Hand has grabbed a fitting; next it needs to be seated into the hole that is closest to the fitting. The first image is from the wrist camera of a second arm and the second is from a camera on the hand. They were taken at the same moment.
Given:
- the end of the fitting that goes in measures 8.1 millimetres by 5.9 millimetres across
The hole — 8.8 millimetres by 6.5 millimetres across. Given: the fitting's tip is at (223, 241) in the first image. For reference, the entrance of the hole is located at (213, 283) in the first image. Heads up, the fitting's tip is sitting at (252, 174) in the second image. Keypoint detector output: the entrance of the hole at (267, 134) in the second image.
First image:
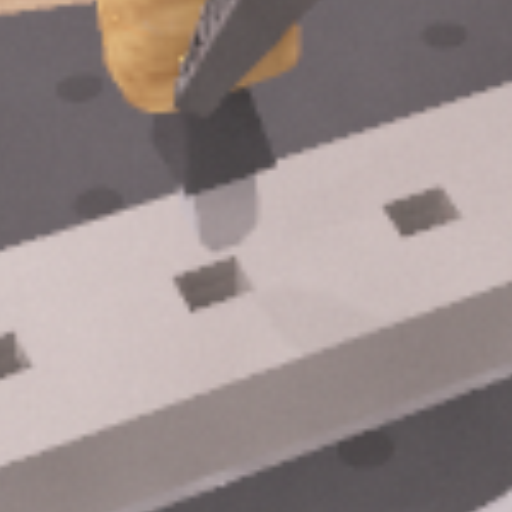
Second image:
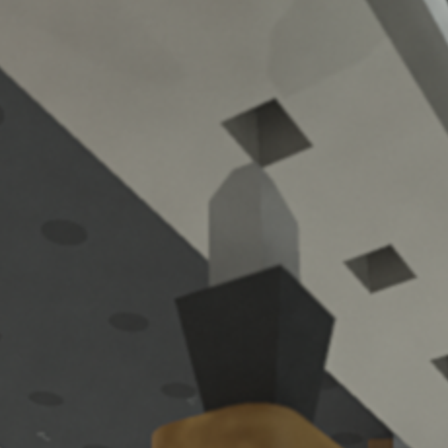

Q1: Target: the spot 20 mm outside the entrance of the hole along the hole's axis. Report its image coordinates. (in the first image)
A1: (207, 173)
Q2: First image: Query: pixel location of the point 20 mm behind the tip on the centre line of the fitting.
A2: (210, 124)
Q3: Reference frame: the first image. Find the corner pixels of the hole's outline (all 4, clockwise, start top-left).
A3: (171, 277), (234, 255), (255, 290), (191, 312)
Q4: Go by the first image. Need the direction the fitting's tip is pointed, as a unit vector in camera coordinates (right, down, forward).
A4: [0.02, 0.71, 0.70]
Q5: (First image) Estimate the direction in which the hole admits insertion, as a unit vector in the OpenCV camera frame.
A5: [-0.03, 0.69, 0.72]
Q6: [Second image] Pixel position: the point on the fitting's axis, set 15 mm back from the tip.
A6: (256, 305)
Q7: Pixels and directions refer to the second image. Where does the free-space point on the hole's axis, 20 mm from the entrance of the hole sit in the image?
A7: (279, 299)
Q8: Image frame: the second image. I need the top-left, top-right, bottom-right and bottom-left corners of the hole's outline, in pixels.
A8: (219, 122), (275, 97), (314, 146), (260, 169)
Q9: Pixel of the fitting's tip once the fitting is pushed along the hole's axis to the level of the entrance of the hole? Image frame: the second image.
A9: (249, 127)
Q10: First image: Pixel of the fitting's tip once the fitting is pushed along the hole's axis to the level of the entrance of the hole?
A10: (224, 273)
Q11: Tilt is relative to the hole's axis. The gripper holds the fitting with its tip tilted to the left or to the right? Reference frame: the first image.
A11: The tip is tilted to the right.
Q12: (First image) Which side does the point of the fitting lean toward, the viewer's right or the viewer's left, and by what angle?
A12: The viewer's right, 2°
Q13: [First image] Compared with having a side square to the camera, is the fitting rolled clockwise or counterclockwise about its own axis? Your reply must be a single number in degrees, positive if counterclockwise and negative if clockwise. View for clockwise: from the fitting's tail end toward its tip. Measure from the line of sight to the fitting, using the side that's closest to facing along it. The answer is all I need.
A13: 19
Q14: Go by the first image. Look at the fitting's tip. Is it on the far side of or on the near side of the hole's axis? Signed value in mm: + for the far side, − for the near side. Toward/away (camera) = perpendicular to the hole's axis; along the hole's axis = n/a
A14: 1.7
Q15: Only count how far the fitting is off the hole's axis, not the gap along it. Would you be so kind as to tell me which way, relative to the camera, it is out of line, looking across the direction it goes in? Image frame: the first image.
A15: Away from the camera
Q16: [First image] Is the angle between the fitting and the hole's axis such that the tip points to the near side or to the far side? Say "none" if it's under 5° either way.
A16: none
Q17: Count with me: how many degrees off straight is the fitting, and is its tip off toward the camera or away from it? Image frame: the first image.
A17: 2 degrees, toward the camera.
